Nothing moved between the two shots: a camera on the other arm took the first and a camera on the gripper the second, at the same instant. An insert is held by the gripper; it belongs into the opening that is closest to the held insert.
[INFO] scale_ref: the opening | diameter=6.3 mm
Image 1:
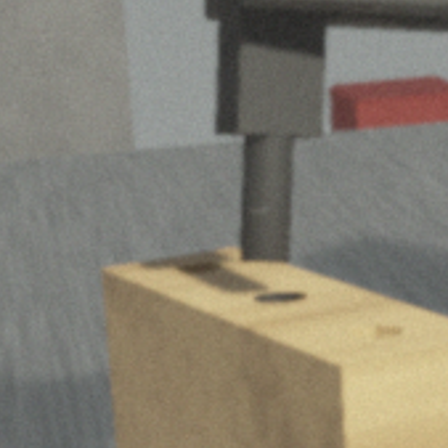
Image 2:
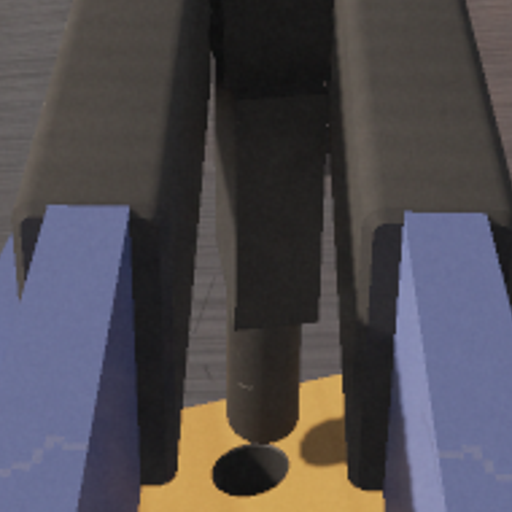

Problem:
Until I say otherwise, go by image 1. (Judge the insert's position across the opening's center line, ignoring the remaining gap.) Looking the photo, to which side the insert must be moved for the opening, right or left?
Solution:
Right
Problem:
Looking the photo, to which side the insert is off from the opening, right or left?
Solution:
Left
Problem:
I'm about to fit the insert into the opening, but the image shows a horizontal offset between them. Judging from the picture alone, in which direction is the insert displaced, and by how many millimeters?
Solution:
Left, 2 mm.
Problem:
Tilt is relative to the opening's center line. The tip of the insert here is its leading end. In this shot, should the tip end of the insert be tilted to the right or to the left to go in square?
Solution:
It should be tilted to the right.
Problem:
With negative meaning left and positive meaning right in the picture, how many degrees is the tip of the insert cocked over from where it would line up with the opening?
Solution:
-5.2°
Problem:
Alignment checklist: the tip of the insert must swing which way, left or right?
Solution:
right
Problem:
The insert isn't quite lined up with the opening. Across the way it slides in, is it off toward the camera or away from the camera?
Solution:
away
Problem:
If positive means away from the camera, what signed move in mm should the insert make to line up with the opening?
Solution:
-1 mm
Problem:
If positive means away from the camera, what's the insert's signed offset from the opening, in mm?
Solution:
+1 mm
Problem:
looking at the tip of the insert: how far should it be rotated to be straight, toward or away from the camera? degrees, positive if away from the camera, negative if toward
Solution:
+11.5°
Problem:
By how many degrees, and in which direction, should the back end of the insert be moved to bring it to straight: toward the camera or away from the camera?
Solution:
11.5°, toward the camera
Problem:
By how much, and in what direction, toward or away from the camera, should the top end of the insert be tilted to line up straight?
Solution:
11.5° toward the camera
